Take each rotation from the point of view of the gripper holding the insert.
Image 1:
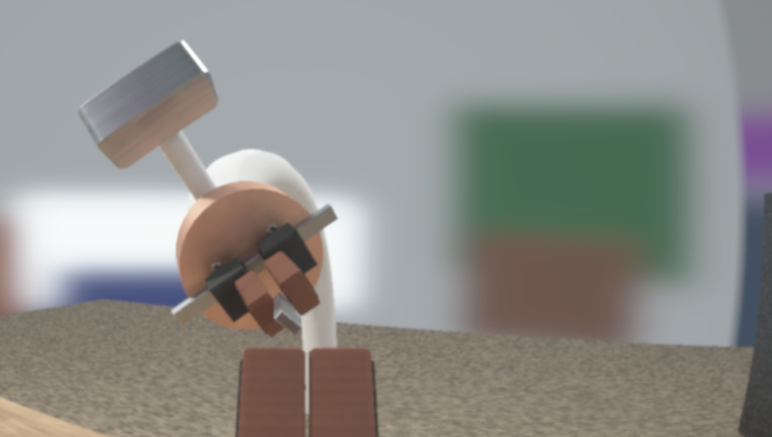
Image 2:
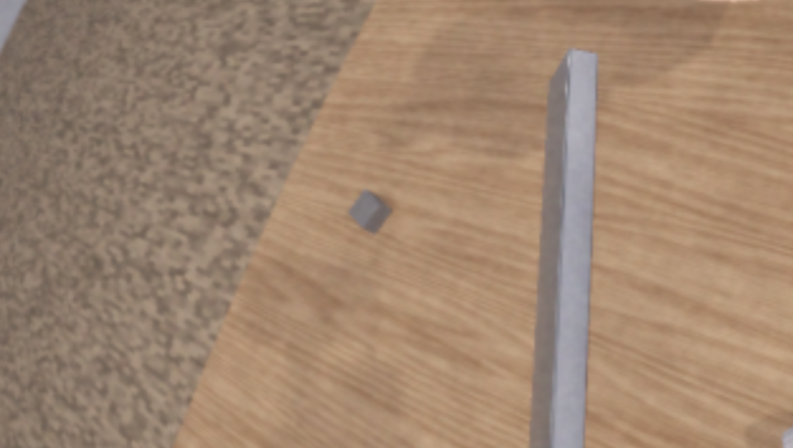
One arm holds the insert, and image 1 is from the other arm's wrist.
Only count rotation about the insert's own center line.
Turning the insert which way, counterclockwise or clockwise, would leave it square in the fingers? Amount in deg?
counterclockwise, 16 degrees
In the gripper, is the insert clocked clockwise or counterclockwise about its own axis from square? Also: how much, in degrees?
clockwise, 16 degrees
